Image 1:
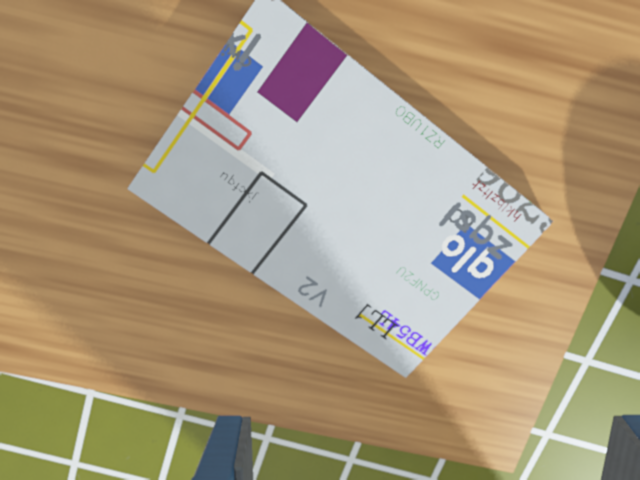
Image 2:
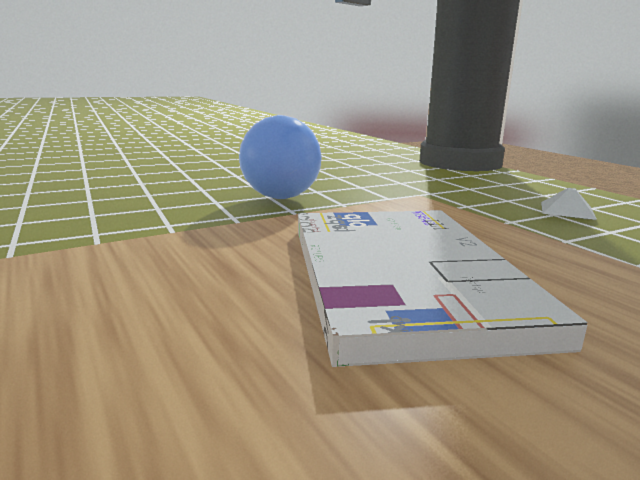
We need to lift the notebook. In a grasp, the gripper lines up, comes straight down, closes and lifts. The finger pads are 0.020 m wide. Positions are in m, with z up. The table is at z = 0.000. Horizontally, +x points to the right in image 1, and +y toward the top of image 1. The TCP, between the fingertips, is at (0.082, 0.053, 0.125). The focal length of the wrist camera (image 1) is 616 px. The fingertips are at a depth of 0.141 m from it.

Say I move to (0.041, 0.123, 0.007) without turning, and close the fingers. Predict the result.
A finger hits the notebook on the way in.

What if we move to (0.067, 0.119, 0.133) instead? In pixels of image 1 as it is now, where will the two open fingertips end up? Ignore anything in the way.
(145, 179) and (598, 180)

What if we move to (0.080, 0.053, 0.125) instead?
(242, 451) and (595, 450)

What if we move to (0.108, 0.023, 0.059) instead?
(348, 392) and (581, 391)
